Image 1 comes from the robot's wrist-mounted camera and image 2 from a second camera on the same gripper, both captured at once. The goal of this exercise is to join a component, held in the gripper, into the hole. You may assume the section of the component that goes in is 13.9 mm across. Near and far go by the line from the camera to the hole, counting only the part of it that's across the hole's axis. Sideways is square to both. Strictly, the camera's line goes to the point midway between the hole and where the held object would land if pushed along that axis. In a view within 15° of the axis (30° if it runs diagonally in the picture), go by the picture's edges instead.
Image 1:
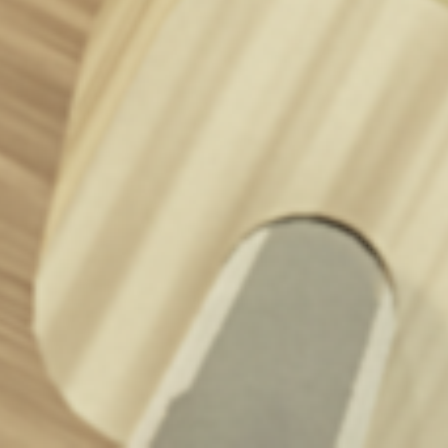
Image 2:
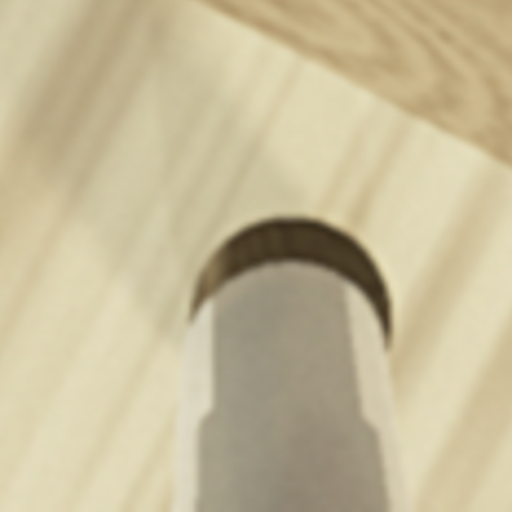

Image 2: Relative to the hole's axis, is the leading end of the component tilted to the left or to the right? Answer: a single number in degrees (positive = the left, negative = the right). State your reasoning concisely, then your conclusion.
Leading end at [282, 359]
20 mm back along its center line: [290, 487]
If it were straight, that would be at [223, 488]
The difference has a component of 60.6 px to the right
At about 16.45 px/mm, that's 60.6 / 16.45 = 3.7 mm
Its tail end leans asin(3.7 / 20) = 11° that way, so its leading end points to the left
Answer: 11
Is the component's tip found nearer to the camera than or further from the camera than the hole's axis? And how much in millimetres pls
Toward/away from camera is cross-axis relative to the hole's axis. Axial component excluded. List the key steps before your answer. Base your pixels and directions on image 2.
Image 2: leading end at [282, 359], hole at [291, 318]
Image 1: leading end at [306, 305], hole at [305, 304]
Let g be the gap along the axis, d the offset away from image 2's camera, and s the offset to the right in image 2
s ≈ 0.7 mm
In image 2 it looks 2.6 mm out along the axis: 0.38 g + 0.93 d = 2.6
In image 1 it looks 0.1 mm out along the axis: 0.36 g - 0.79 d - 0.5 s = 0.1
Solving: g = 3.9 mm, d = 1.2 mm
Answer: further, 1.2 mm
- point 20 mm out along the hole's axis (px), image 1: [319, 414]
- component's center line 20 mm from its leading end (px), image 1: [263, 413]
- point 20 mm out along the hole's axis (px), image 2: [234, 438]
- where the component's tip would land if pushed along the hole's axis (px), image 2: [292, 338]
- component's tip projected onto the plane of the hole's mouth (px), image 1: [304, 287]
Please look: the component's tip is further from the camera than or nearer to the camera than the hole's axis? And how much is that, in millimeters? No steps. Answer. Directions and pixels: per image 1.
nearer, 1.4 mm
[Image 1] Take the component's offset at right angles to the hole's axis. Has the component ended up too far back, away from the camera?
No
